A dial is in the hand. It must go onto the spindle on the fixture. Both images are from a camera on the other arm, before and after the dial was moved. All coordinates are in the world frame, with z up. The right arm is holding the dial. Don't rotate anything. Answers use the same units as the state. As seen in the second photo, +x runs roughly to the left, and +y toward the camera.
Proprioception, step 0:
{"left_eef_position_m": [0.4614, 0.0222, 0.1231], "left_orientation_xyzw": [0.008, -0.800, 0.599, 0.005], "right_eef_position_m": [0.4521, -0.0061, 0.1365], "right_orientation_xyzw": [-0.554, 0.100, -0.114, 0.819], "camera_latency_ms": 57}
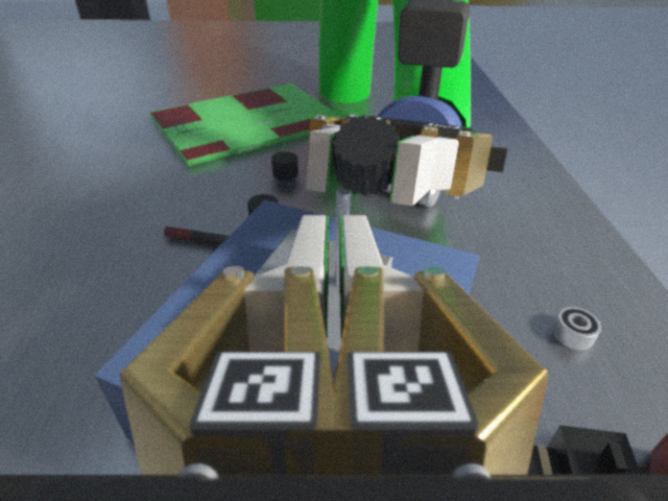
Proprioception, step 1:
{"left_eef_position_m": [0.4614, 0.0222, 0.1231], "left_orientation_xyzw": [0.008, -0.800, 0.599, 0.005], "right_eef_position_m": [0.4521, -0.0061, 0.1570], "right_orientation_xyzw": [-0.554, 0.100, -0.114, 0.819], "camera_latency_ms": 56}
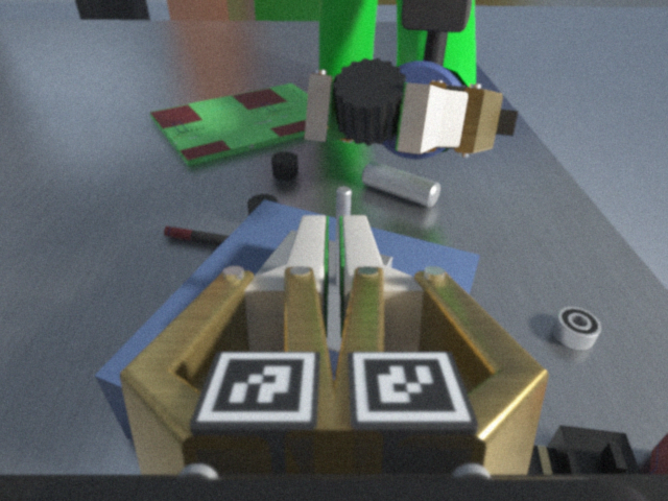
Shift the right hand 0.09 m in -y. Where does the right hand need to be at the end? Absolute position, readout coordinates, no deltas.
[0.4521, -0.0961, 0.1570]
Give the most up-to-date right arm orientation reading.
[-0.554, 0.100, -0.114, 0.819]
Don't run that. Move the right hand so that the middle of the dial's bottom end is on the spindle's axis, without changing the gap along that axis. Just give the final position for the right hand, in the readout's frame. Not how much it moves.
[0.4604, -0.0086, 0.1570]
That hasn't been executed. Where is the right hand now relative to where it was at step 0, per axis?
[0.0000, 0.0000, 0.0205]
